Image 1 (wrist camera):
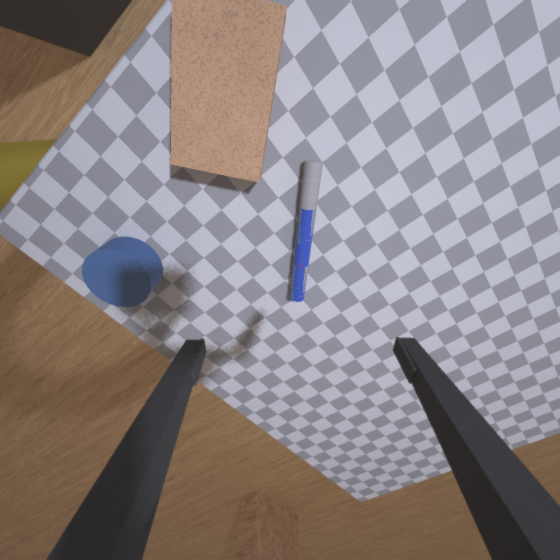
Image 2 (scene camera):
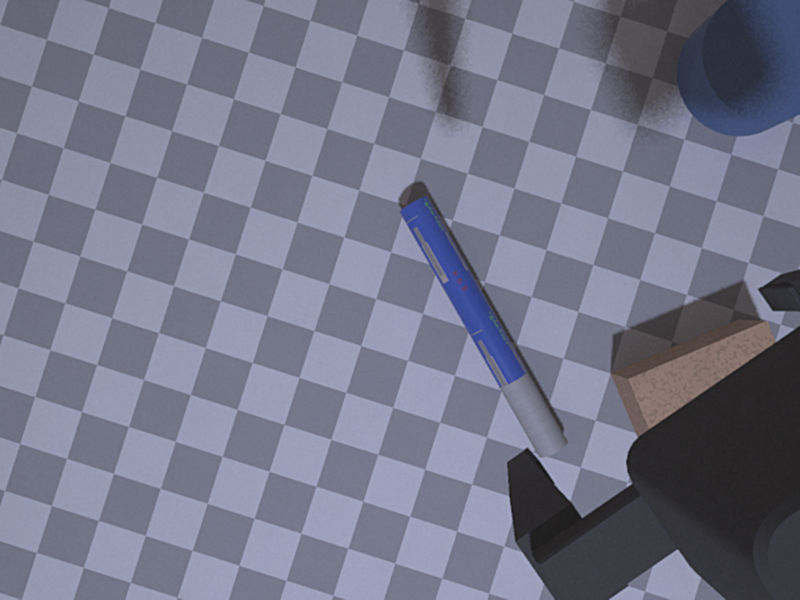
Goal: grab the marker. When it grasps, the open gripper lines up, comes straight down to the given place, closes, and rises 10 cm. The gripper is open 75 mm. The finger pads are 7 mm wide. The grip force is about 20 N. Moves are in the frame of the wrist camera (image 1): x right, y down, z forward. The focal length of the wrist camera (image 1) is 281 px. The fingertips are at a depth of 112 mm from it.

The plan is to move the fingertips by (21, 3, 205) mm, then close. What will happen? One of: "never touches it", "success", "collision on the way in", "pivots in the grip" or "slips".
never touches it

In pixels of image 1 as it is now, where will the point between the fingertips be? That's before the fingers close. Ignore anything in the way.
(305, 305)
